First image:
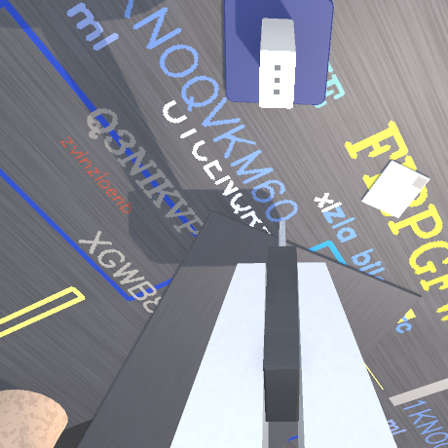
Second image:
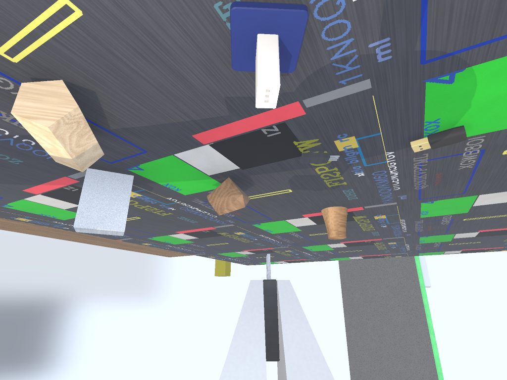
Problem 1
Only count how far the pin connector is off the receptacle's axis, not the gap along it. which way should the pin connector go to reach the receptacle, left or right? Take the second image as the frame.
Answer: right

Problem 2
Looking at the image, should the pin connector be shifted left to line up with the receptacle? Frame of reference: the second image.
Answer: No
